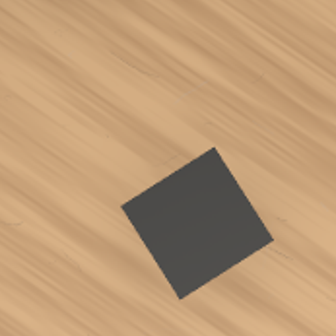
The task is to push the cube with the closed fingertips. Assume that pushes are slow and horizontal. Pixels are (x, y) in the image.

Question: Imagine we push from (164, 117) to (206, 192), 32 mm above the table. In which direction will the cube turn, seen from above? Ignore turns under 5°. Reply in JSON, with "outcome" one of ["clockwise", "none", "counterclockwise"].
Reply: {"outcome": "clockwise"}
